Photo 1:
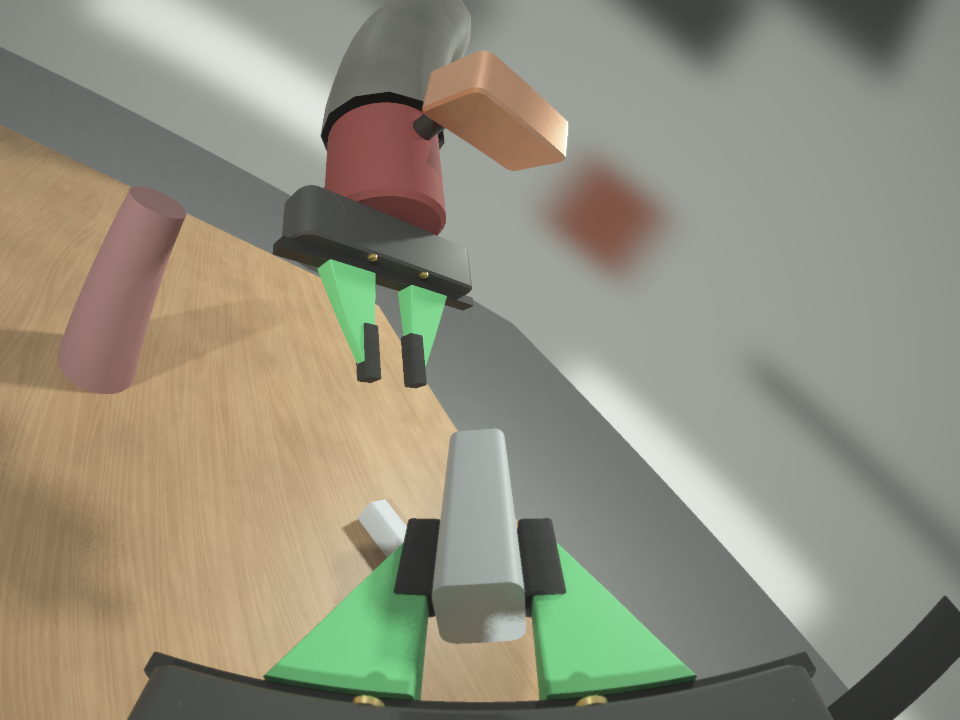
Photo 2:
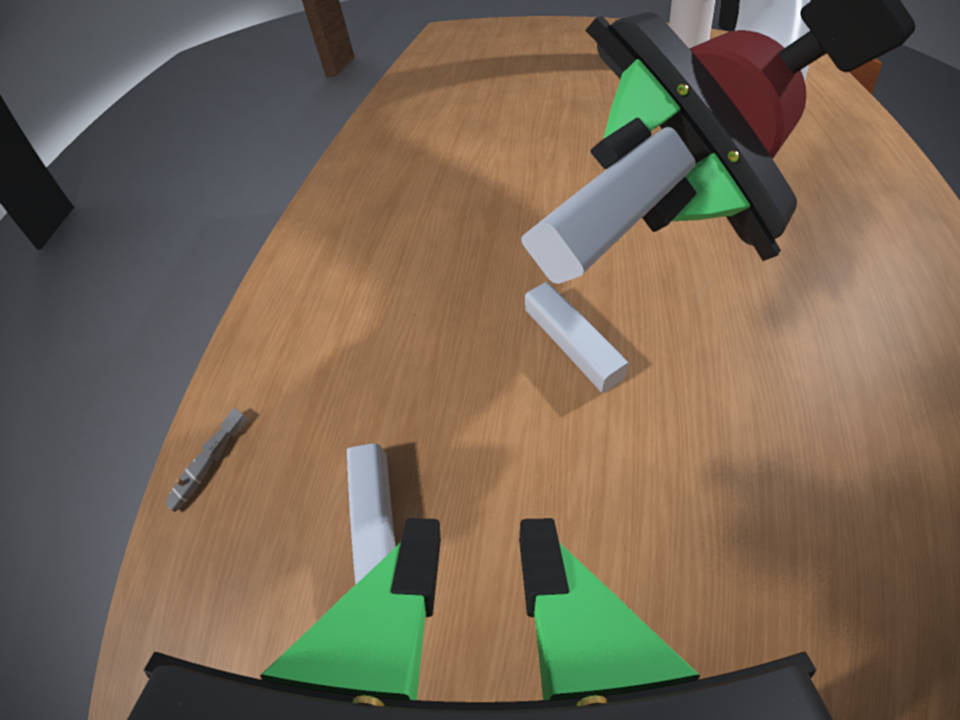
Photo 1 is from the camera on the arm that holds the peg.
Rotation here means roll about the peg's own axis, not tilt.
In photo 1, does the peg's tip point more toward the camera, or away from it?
Away

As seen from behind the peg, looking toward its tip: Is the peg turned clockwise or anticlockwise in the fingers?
Anticlockwise
